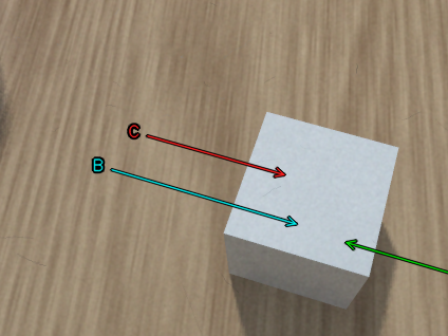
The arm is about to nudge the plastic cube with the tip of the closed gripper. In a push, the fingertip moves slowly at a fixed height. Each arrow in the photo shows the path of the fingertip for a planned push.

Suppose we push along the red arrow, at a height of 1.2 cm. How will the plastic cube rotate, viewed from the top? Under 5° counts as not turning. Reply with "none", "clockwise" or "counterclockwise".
clockwise
